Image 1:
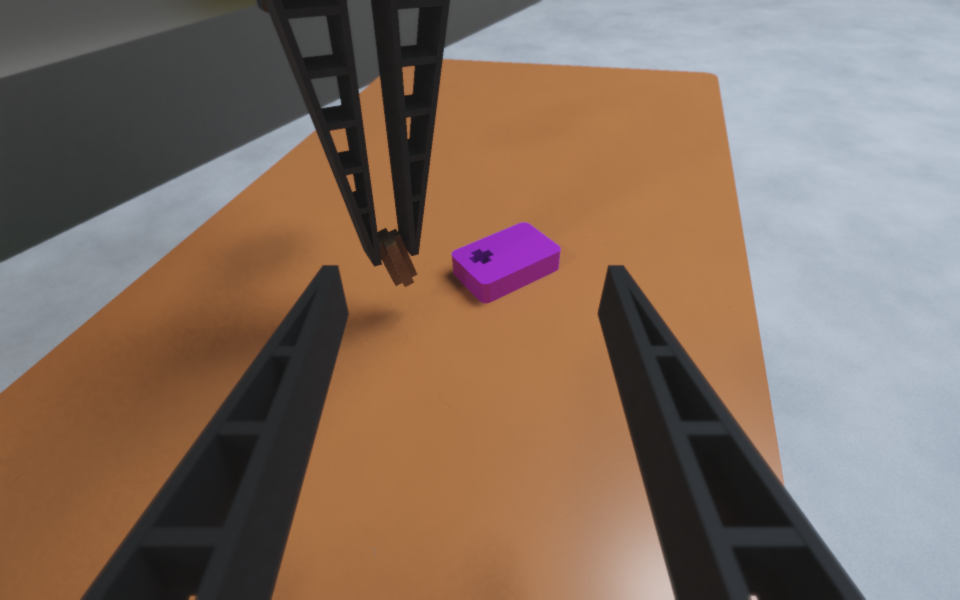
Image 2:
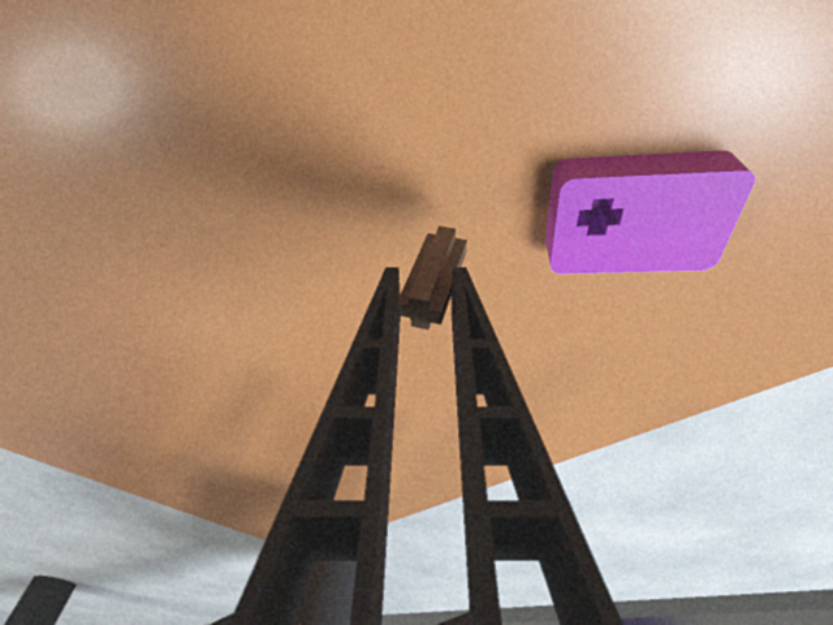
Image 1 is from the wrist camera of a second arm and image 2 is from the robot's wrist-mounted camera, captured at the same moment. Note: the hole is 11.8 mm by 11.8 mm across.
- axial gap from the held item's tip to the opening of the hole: 7.7 mm

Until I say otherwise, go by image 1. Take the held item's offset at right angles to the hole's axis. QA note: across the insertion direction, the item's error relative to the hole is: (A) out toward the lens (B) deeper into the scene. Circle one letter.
A

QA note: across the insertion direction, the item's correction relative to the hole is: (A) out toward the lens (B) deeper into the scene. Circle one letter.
B

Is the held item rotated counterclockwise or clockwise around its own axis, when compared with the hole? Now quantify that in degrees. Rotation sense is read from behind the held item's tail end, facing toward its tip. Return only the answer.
clockwise, 5°
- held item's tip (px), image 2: x=447, y=242
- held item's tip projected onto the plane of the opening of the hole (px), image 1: x=407, y=290
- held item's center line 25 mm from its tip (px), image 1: x=387, y=241
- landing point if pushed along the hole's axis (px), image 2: x=448, y=227

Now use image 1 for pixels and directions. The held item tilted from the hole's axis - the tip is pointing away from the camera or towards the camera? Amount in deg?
away, 11°

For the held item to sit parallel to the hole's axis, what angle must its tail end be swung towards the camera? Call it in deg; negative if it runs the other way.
-11

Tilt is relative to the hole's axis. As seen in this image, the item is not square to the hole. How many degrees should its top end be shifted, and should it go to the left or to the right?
9 degrees, to the right

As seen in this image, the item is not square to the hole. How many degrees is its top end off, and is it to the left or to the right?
9 degrees, to the left
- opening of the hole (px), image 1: x=481, y=256
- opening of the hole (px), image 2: x=599, y=217
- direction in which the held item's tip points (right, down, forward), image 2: [0.28, -0.73, 0.62]

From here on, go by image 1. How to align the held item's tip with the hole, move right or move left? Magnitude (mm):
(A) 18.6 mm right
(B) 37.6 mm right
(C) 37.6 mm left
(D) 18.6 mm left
B

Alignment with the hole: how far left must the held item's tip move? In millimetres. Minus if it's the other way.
-37.6
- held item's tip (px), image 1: x=404, y=277
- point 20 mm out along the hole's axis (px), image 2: x=617, y=261
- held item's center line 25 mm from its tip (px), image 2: x=421, y=307
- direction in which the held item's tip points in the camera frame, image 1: [0.18, 0.56, 0.81]

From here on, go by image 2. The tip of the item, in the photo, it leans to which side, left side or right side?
right

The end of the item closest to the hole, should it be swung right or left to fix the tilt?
It should be swung left.
